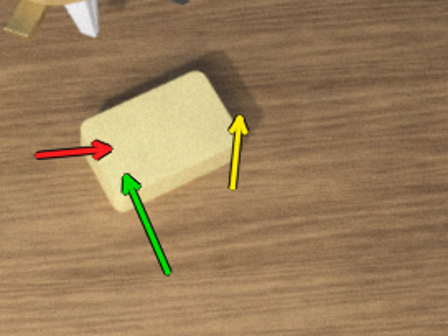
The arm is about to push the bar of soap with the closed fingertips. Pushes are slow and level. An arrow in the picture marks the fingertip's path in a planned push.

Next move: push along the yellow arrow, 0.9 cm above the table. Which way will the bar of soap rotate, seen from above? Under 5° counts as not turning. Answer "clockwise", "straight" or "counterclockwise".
counterclockwise

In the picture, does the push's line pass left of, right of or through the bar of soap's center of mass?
Right of it

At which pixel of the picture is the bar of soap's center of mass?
(159, 141)

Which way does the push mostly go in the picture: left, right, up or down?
up

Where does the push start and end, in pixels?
From (232, 187) to (239, 118)
